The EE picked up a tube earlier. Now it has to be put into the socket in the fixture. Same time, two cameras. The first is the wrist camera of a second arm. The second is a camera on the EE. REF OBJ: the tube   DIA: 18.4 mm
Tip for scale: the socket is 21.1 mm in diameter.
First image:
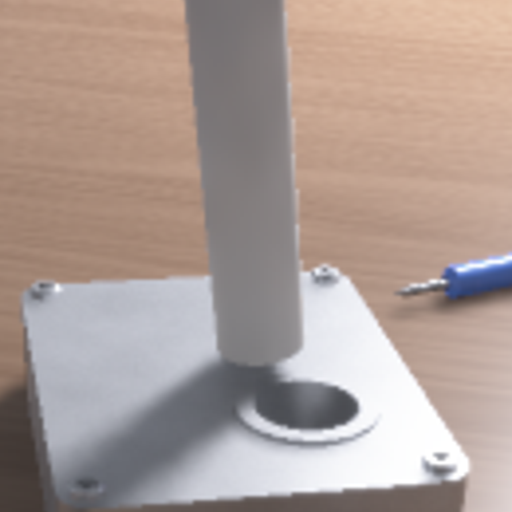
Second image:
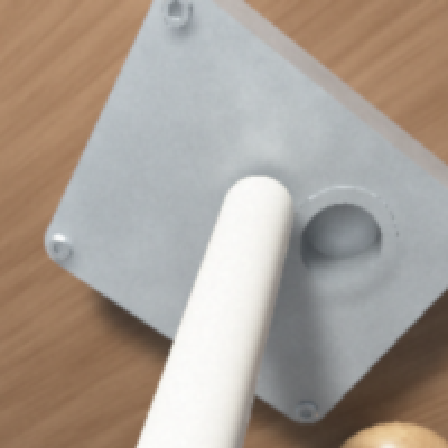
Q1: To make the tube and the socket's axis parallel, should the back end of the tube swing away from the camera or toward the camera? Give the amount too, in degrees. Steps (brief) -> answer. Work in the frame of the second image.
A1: If it were straight, the tube would be seen about 20° from end-on
It's seen about 27° from end-on
Its back end leans 27 - 20 = 7° away from the camera, so its leading end points toward the camera
Answer: Toward, 7°

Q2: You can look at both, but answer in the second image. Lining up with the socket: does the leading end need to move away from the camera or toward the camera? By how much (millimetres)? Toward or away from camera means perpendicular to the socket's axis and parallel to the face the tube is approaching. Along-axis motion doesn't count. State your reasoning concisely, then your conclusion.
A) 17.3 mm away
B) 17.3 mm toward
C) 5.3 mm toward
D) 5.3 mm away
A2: The second image: leading end at (258, 213), socket at (340, 245)
The first image: leading end at (260, 342), socket at (306, 404)
Let g be the gap along the axis, d the offset away from the second image's camera, and s the offset to the right in the second image
s ≈ -22.6 mm
In the second image it looks -6.9 mm out along the axis: 0.36 g + 0.92 d + 0.14 s = -6.9
In the first image it looks 12.4 mm out along the axis: 0.88 g - 0.3 d - 0.36 s = 12.4
Solving: g = 3.1 mm, d = -5.3 mm
Answer: D
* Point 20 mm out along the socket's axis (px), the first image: (312, 311)
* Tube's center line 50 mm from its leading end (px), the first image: (243, 113)
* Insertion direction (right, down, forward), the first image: [-0.03, 0.86, 0.51]
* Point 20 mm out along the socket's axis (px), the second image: (336, 276)
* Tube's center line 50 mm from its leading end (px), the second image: (226, 325)
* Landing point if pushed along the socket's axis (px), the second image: (259, 208)
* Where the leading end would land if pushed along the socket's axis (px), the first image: (260, 356)

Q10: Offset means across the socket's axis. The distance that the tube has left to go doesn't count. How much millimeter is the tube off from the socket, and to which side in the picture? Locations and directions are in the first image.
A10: 9.9 mm to the left

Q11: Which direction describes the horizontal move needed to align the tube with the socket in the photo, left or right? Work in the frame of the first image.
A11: Right
